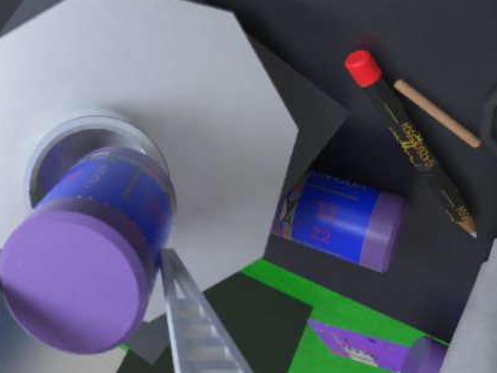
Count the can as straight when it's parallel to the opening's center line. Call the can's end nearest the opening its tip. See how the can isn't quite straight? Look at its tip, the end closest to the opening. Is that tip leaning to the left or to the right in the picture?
Right

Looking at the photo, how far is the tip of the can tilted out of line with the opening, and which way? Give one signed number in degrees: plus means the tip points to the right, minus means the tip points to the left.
16°

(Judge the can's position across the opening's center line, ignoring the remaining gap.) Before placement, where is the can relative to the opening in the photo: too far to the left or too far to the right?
It's too far to the right.

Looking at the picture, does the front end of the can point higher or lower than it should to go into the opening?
higher

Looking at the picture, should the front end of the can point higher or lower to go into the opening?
lower
